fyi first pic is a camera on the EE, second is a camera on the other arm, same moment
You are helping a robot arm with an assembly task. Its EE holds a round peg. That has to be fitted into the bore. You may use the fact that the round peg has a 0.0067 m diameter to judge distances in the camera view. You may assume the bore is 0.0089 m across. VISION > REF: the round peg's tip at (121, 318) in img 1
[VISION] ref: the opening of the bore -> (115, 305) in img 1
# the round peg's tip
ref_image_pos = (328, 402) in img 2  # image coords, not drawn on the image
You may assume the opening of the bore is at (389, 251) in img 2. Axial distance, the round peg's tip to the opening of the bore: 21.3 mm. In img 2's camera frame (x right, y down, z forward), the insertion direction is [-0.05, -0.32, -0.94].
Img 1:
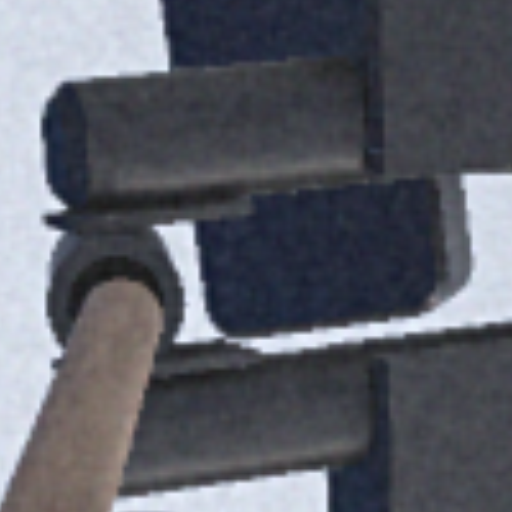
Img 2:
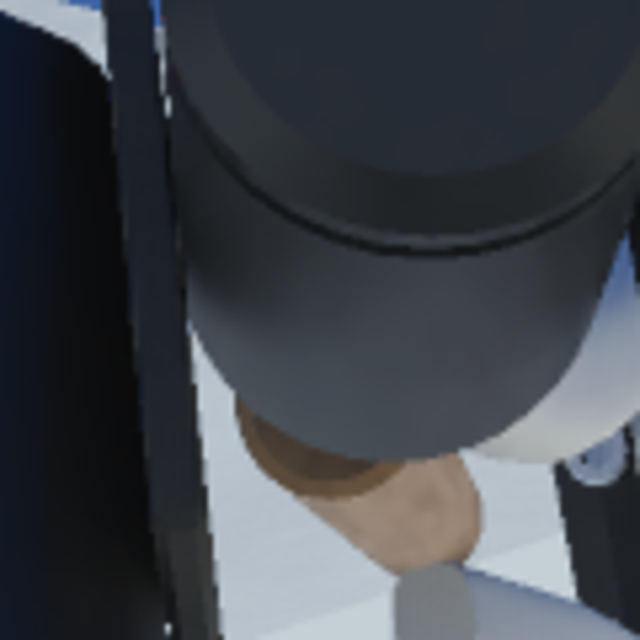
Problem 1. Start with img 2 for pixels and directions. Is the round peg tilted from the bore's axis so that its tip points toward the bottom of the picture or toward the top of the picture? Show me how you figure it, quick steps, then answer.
Tip at (328, 402)
50 mm back along its center line: (399, 490)
If it were straight, that would be at (309, 617)
The difference has a component of 123.9 px toward the top of the picture
At about 21.46 px/mm, that's 123.9 / 21.46 = 5.8 mm
Its tail end leans asin(5.8 / 50) = 7° that way, so its tip points toward the bottom of the picture
Answer: down
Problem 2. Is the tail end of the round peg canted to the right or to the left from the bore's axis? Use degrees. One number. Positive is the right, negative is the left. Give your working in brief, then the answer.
Tip at (328, 402)
50 mm back along its center line: (399, 490)
If it were straight, that would be at (309, 617)
The difference has a component of 92.9 px to the right
At about 21.49 px/mm, that's 92.9 / 21.49 = 4.3 mm
Its tail end leans asin(4.3 / 50) = 5° that way, so its tip points to the left
Answer: 5
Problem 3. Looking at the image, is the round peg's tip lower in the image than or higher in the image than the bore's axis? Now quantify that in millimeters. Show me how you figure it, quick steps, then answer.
Tip at (328, 402), bore at (389, 251)
Gap along the axis ≈ 21.3 mm
Pushed straight in, it lands at (341, 260)
Its miss has a component of 8.5 px toward the bottom of the picture
Scale that way ≈ 32.54 px/mm
Offset = 8.5 / 32.54 = 0.3 mm
Answer: lower, 0.3 mm
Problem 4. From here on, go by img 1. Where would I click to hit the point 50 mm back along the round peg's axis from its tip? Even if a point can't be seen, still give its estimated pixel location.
(59, 502)
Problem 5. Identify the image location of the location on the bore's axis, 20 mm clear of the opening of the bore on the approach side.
(120, 334)
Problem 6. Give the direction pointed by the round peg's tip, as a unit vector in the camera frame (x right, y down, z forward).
[0.12, -0.38, 0.92]
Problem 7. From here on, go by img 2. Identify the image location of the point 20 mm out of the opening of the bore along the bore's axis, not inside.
(370, 387)
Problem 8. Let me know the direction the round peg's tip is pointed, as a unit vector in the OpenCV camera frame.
[-0.13, -0.21, -0.97]
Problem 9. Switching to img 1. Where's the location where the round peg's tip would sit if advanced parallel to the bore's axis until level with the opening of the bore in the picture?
(116, 289)
